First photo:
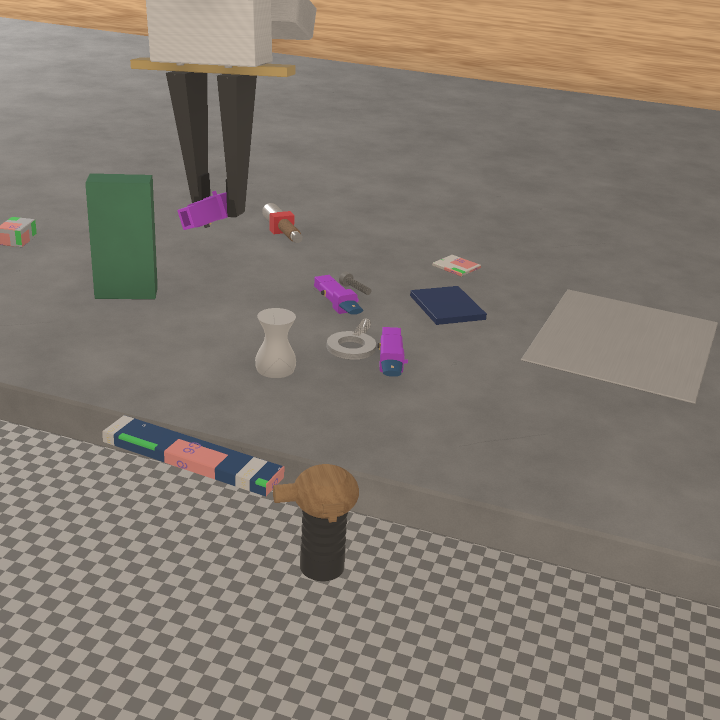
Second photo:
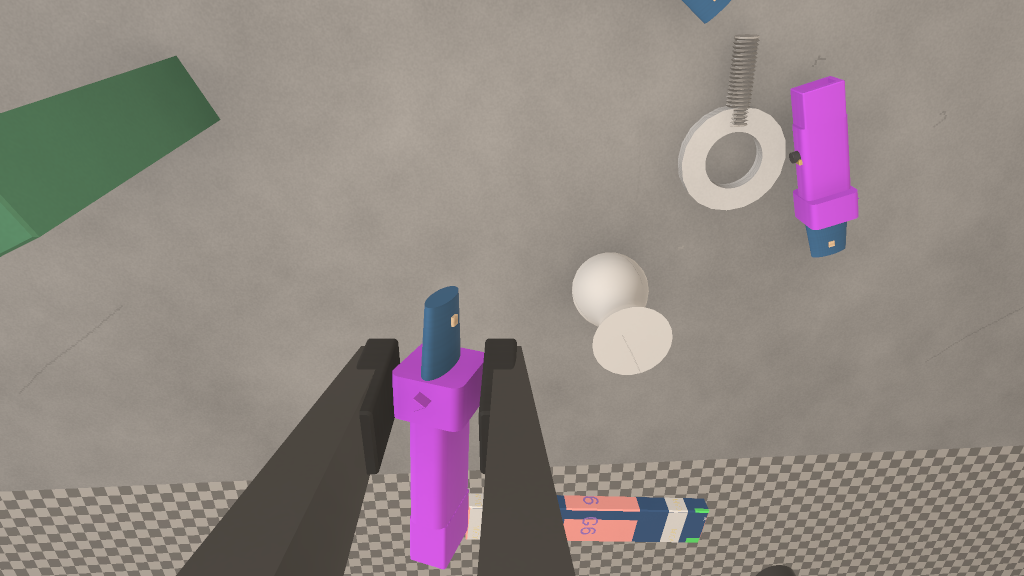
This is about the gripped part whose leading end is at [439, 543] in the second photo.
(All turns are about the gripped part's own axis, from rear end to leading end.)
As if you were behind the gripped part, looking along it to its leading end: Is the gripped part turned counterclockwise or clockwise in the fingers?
Clockwise
